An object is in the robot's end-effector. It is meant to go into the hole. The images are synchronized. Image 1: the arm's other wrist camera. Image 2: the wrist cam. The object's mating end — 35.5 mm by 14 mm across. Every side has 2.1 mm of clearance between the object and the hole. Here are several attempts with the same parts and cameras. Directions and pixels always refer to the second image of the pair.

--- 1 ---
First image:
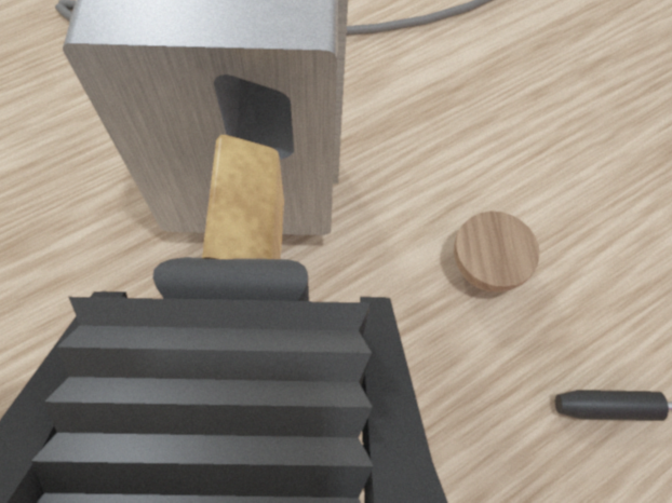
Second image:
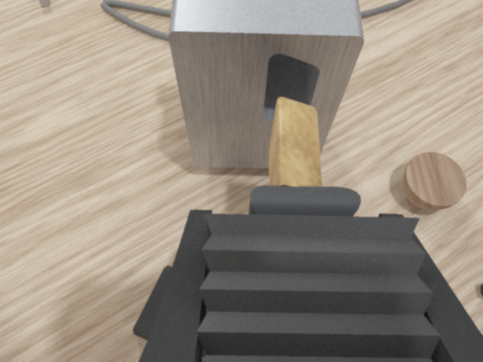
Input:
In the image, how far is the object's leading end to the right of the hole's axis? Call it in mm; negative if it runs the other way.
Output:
0
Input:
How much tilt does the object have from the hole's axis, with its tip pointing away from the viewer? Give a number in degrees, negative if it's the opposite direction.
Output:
0
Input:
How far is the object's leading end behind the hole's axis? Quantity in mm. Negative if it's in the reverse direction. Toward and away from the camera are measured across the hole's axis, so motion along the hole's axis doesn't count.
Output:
0
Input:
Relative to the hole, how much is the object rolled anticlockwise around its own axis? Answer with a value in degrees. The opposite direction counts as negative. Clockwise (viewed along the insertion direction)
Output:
0
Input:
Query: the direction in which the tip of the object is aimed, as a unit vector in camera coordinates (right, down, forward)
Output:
[0.01, -0.90, 0.43]

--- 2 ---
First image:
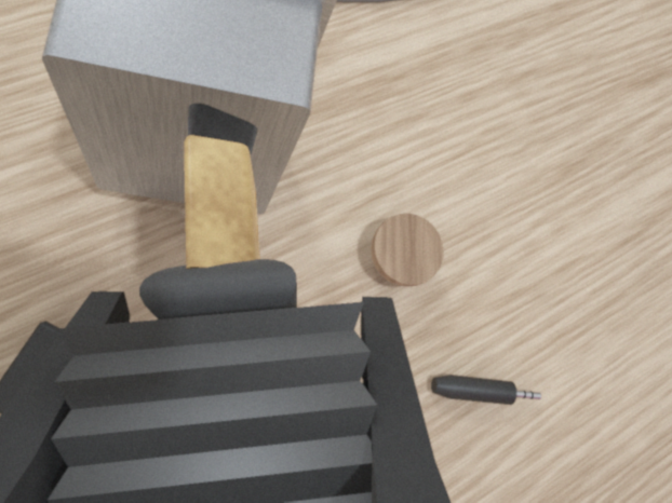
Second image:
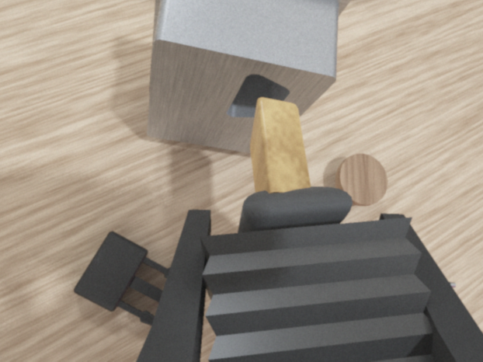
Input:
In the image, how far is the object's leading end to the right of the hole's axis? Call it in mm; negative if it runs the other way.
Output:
6
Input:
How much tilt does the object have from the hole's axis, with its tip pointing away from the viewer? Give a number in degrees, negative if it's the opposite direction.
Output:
5
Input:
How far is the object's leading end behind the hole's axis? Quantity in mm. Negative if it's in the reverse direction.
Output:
-15
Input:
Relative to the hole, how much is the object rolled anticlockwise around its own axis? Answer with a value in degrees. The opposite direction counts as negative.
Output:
11
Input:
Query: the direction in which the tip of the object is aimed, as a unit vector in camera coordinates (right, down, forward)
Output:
[-0.11, -0.93, 0.34]

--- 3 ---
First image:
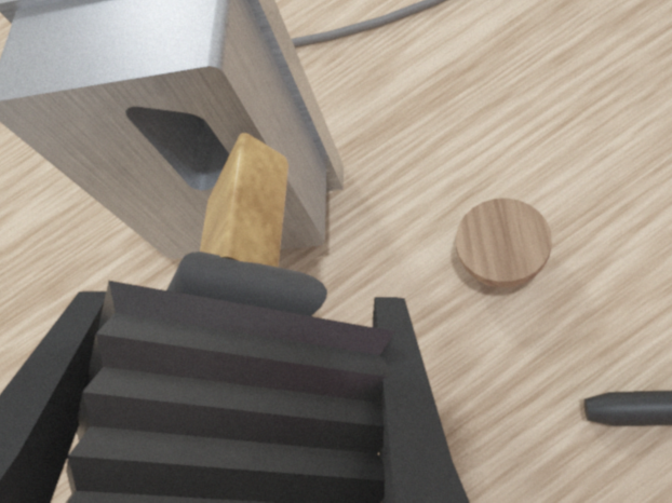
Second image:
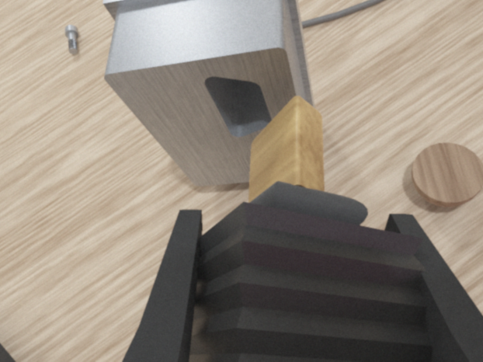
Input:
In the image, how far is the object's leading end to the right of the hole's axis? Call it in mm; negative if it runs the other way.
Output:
17
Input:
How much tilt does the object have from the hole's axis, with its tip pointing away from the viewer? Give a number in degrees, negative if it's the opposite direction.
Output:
0
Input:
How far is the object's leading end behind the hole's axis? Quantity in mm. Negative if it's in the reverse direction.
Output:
-2
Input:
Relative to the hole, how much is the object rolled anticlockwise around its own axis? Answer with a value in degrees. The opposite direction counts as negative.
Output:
-37
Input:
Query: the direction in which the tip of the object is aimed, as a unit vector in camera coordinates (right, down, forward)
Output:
[0.05, -0.91, 0.42]
